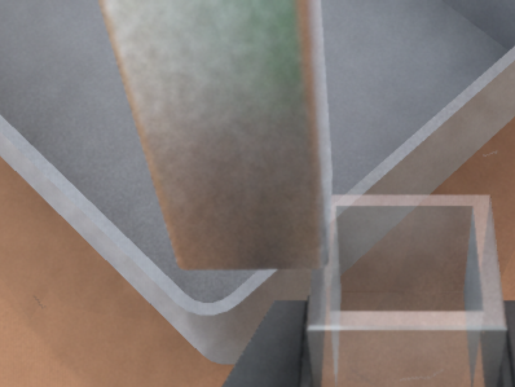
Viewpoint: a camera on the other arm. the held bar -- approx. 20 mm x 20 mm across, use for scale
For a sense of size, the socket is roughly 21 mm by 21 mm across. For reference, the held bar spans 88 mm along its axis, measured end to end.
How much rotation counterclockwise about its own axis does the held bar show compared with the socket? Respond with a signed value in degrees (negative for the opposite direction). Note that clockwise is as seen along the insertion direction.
1

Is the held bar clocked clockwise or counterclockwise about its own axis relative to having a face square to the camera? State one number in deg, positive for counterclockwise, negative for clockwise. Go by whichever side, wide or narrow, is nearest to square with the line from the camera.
-12
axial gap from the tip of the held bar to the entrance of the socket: 7.2 mm
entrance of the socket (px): (405, 255)

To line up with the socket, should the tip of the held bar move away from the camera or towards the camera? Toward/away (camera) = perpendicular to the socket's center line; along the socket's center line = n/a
towards

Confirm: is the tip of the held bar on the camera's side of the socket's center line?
no
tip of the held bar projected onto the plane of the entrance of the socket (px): (264, 251)
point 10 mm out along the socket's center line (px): (406, 204)
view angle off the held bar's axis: 46 deg
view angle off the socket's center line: 44 deg
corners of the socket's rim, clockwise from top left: (335, 205), (473, 205), (483, 311), (329, 311)
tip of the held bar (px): (258, 215)

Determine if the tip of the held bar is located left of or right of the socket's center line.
left
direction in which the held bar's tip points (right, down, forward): [0.00, 0.62, 0.78]

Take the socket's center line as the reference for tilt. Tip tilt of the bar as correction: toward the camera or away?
As correction, the tip should be tilted 2° toward the camera.
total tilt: 2 deg
